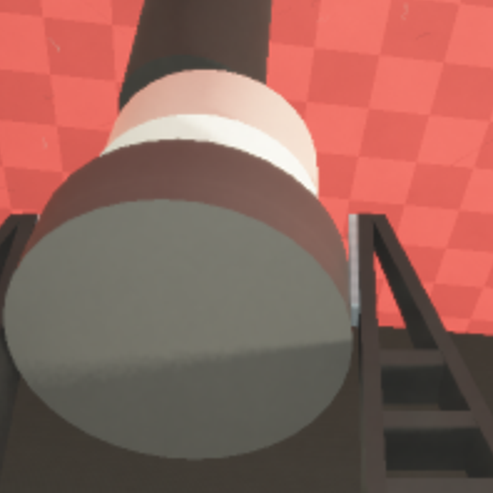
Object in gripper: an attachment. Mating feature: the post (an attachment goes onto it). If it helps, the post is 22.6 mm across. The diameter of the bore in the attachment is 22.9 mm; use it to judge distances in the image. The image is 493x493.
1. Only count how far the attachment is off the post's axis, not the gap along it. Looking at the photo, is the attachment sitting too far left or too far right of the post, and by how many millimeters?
Too far right, 4.4 mm

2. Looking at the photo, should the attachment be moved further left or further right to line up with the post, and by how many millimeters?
Further left, 4.4 mm

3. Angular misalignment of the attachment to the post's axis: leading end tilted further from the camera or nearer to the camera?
Further

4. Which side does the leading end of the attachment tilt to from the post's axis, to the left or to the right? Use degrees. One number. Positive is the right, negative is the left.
+2

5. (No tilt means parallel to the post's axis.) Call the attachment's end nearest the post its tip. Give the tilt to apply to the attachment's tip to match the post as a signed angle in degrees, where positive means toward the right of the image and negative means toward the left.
-2°

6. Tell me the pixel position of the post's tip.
[191, 117]

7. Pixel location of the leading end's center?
[213, 165]

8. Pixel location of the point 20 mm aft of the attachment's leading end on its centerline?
[199, 243]

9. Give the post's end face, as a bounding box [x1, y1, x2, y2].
[117, 55, 263, 171]

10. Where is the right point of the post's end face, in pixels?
[262, 129]

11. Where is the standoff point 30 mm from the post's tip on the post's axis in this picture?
[168, 257]

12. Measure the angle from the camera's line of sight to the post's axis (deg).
38

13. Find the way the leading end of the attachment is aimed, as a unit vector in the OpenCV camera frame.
[-0.01, -0.62, 0.79]

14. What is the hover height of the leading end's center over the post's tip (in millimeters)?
9.9

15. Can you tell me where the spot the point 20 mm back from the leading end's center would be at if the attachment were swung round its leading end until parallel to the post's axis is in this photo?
[201, 263]

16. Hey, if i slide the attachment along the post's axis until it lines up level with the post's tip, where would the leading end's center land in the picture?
[218, 124]
